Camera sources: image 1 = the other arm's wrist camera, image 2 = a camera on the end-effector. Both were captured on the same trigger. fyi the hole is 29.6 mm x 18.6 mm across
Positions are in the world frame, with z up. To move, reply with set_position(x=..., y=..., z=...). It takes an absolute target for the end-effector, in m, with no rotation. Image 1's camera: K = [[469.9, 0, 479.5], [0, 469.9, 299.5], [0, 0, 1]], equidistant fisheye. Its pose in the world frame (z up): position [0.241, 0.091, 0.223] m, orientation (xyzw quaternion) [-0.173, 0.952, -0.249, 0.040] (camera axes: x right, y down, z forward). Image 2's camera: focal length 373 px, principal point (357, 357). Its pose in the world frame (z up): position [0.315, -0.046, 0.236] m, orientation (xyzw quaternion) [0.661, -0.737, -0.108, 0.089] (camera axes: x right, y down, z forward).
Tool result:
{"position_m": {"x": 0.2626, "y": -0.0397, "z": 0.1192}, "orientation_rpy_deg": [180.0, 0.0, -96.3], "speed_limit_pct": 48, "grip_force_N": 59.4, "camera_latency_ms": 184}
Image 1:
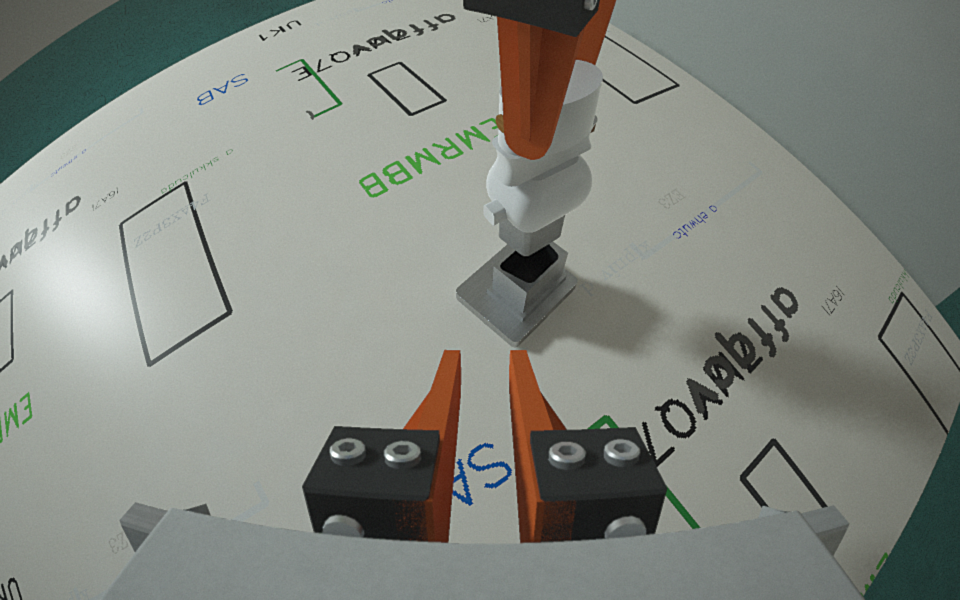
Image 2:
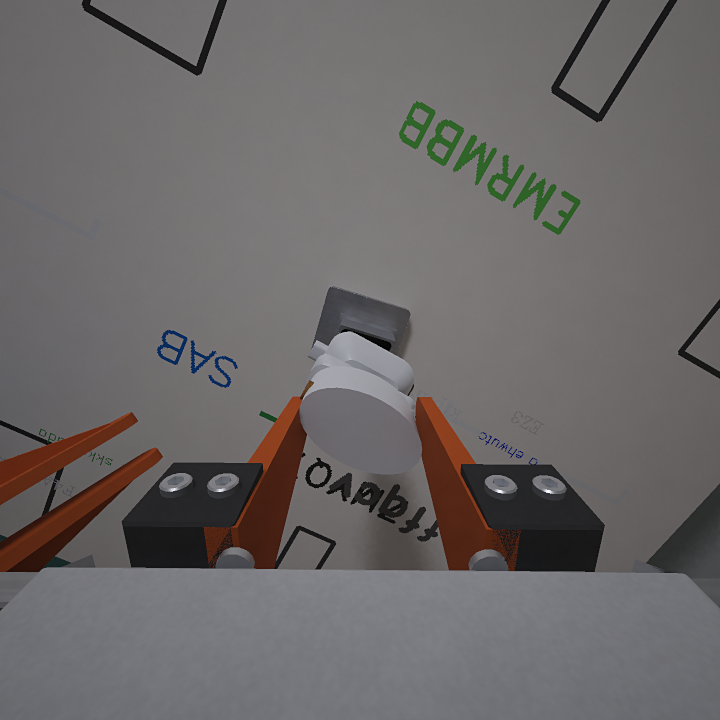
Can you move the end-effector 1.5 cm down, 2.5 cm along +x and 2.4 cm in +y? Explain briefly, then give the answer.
Now at {"x": 0.2626, "y": -0.0397, "z": 0.1192}
Move by {"x": 0.0250, "y": 0.0240, "z": -0.0150}
x: 0.2626 + 0.0250 = 0.2876
y: -0.0397 + 0.0240 = -0.0157
z: 0.1192 - 0.0150 = 0.1042
Final answer: set_position(x=0.2876, y=-0.0157, z=0.1042)
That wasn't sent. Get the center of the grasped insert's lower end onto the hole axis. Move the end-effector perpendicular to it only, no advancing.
set_position(x=0.2608, y=-0.0389, z=0.1192)
